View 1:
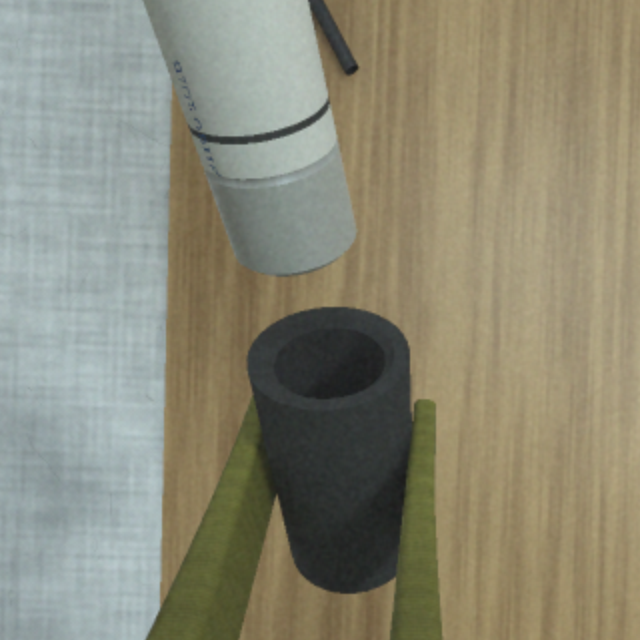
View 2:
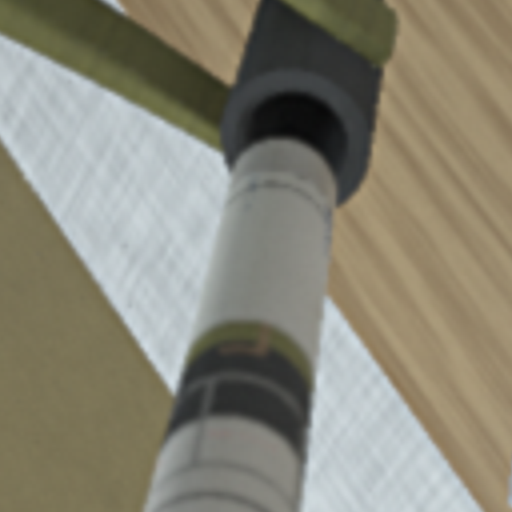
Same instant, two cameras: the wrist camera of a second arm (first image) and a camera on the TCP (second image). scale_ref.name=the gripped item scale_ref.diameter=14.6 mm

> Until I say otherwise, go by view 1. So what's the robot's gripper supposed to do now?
Tilt the gripped item's tail end 7 deg right, pivoting on its leading end. Move the gripped item 2.0 mm right. Then guide it straight in.
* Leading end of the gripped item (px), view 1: [297, 245]
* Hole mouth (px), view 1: [329, 354]
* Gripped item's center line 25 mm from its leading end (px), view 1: [231, 11]
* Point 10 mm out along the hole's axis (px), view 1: [321, 293]
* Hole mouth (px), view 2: [295, 146]
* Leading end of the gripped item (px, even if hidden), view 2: [283, 191]
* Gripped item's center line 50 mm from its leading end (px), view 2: [251, 367]
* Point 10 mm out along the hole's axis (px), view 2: [288, 179]
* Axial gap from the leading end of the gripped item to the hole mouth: 17.3 mm
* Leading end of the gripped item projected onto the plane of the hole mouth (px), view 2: [296, 132]
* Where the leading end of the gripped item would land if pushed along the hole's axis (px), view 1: [314, 358]
